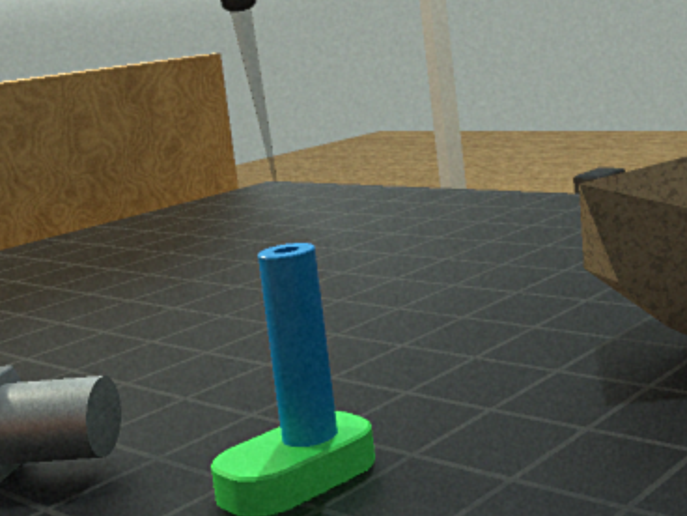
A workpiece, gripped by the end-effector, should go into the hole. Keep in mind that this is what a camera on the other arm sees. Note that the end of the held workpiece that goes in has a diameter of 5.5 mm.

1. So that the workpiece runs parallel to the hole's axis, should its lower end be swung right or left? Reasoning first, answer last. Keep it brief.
Lower end at (275, 181)
50 mm back along its center line: (241, 14)
If it were straight, that would be at (252, 3)
The difference has a component of 12.0 px left
At about 3.79 px/mm, that's 12.0 / 3.79 = 3.2 mm
Its tail end leans asin(3.2 / 50) = 4° that way, so its lower end points right
Answer: Left
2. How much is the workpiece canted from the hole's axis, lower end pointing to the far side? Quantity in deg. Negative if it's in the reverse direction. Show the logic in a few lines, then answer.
If it were straight, the workpiece would be seen about 81° from end-on
It's seen about 63° from end-on
Its tail end leans 81 - 63 = 18° to the near side, so its lower end points to the far side
Answer: 18
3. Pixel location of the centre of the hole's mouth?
(286, 249)
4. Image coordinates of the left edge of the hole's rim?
(273, 251)
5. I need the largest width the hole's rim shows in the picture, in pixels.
27 px
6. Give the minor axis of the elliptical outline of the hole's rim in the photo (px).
6 px
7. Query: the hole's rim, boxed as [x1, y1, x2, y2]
[273, 246, 299, 253]
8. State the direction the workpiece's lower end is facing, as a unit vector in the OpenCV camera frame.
[0.09, 0.90, 0.42]
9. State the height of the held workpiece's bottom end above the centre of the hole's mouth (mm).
19.7 mm
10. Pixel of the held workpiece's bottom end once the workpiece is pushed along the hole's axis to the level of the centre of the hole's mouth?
(284, 249)
